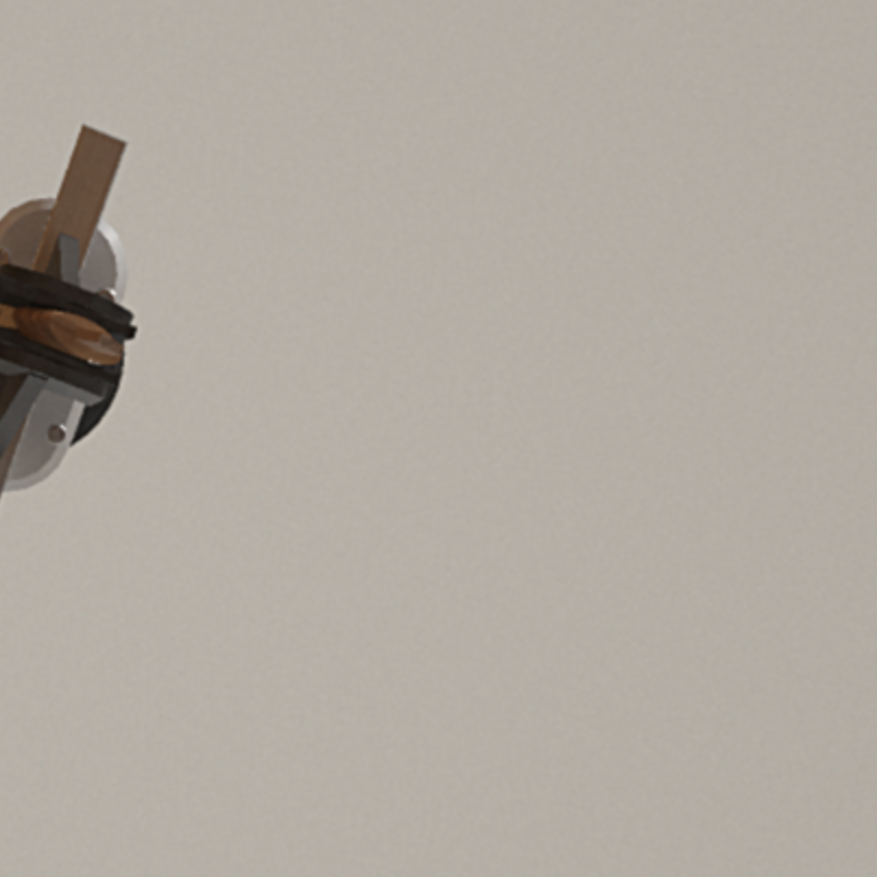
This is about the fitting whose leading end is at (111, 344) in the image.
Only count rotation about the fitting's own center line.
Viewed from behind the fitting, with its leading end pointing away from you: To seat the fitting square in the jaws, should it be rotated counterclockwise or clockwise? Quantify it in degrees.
6.9° clockwise
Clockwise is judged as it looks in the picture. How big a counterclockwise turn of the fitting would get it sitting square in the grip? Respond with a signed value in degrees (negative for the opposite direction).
6.9
